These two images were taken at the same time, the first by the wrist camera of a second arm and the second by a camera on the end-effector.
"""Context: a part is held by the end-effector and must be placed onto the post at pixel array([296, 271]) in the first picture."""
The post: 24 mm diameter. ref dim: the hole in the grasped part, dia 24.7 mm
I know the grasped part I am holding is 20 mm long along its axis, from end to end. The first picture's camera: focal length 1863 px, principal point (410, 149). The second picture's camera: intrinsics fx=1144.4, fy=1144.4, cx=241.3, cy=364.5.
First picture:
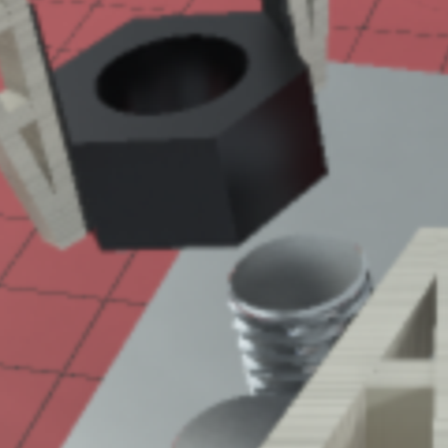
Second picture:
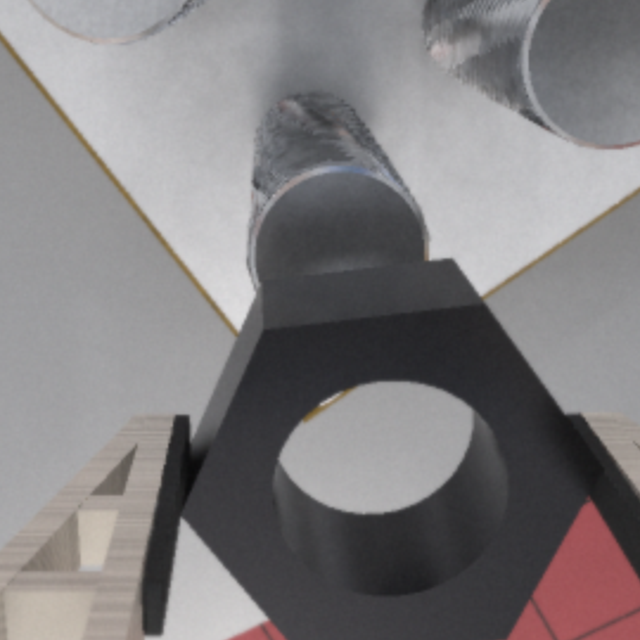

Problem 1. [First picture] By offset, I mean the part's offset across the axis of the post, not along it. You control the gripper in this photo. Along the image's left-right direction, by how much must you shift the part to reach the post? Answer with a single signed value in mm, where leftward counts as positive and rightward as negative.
-12.8 mm
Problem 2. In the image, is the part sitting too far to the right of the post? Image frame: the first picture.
No
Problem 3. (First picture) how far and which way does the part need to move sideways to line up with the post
12.8 mm right
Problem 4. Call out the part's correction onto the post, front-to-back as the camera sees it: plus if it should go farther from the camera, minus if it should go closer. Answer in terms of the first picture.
-12.2 mm
